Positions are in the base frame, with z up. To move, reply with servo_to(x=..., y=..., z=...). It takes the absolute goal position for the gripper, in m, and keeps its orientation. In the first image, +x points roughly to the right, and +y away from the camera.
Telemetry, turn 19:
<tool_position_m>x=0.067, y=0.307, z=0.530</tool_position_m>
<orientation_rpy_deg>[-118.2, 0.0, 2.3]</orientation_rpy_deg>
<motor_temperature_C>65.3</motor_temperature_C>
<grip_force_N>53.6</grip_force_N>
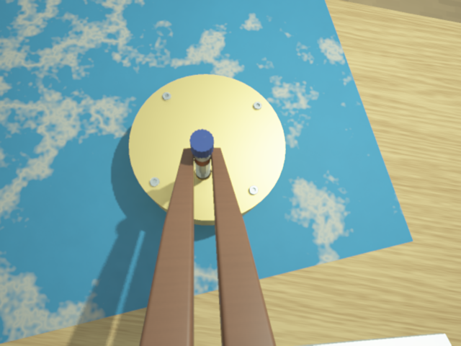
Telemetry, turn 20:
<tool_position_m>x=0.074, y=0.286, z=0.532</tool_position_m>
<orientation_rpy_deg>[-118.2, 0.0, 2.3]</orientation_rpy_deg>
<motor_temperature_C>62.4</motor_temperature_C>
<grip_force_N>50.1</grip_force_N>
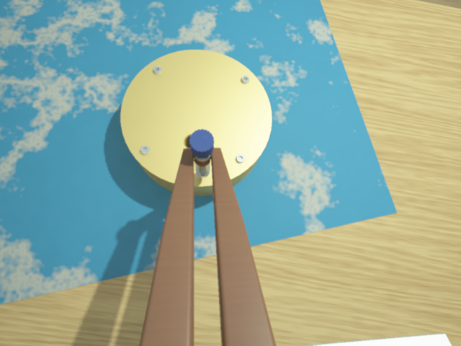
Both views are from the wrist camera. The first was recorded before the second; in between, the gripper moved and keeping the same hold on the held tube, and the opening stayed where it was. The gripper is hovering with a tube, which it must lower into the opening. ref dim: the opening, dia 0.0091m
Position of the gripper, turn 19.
x=0.067, y=0.307, z=0.530
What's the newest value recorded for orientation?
[-118.2, 0.0, 2.3]
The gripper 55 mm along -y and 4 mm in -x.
servo_to(x=0.070, y=0.231, z=0.532)
